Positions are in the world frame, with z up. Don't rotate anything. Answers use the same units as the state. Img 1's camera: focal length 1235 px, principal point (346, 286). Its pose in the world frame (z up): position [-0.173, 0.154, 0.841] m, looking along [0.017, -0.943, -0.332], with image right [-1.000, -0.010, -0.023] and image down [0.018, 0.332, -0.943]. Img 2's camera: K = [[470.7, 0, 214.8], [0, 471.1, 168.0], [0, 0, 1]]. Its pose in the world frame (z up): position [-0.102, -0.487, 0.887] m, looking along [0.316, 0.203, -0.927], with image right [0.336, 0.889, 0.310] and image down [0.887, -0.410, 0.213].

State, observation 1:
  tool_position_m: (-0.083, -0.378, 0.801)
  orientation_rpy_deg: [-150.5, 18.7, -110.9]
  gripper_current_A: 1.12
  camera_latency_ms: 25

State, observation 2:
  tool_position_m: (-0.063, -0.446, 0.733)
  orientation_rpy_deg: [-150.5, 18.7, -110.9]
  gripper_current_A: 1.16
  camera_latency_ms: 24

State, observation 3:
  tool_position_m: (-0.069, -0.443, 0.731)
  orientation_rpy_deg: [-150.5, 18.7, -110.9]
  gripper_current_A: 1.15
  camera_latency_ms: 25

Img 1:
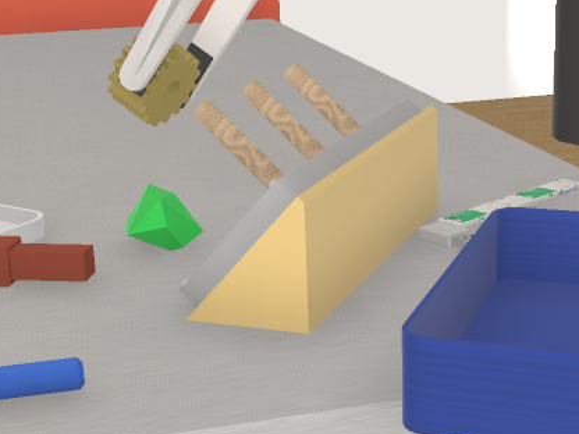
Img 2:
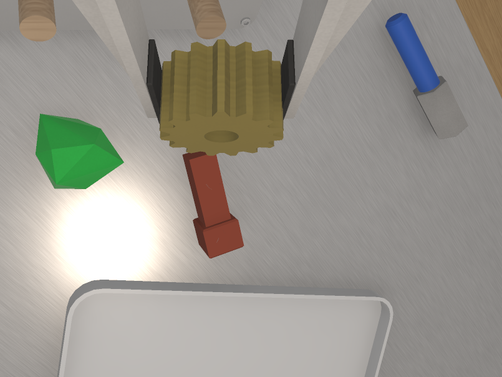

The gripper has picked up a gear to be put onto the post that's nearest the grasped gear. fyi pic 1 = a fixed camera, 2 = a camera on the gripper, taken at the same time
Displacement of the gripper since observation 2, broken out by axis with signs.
(-0.006, 0.003, -0.002)
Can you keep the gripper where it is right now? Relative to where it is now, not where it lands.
(0.000, 0.000, 0.000)
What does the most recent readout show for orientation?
[-150.5, 18.7, -110.9]
